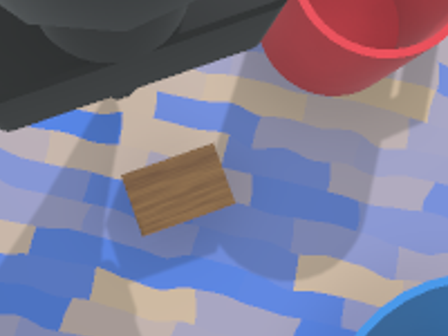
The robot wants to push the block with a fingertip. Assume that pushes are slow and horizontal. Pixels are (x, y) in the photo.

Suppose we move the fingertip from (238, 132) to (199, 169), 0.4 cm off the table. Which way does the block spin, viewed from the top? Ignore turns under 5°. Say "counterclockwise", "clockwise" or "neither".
neither
